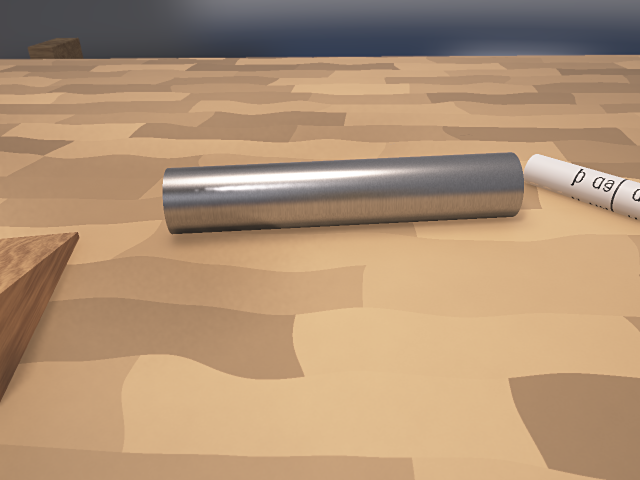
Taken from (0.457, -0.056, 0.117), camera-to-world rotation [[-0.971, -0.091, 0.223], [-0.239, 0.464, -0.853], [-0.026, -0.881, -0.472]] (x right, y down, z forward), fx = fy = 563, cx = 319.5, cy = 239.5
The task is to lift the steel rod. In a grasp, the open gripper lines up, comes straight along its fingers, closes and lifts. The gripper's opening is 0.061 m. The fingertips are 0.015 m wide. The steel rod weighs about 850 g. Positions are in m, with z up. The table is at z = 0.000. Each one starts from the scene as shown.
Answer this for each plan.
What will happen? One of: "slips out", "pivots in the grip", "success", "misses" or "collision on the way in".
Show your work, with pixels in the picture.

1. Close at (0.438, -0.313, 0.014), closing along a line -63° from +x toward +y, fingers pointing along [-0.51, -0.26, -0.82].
Open fingertips: (465, 161) and (531, 210)
Their height above the table: 0.014 m
Way in: clear.
The fingers overlap it by 0.024 m from their tips.
Width at the pads: 0.031 m
Once gripped, the pads press on it about 10° from head-on.
Weight: about 850 g
Center of mass: (342, 192)
That's more twist than the pads can resist.
Answer: pivots in the grip

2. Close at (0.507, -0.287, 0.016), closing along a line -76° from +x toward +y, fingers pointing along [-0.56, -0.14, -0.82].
Open fingertips: (337, 166) and (342, 220)
Their height above the table: 0.016 m
Way in: clear.
The fingers overlap it by 0.022 m from their tips.
Width at the pads: 0.029 m
Once gripped, the pads press on it about 5° from head-on.
Weight: about 850 g
Center of mass: (342, 192)
The pads can hold that.
Answer: success

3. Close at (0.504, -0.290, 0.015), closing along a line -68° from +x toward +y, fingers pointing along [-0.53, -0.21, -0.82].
Open fingertips: (336, 167) and (360, 220)
Their height above the table: 0.015 m
Way in: clear.
The fingers overlap it by 0.023 m from their tips.
Width at the pads: 0.030 m
Once gripped, the pads press on it about 5° from head-on.
Weight: about 850 g
Center of mass: (342, 192)
The pads can hold that.
Answer: success
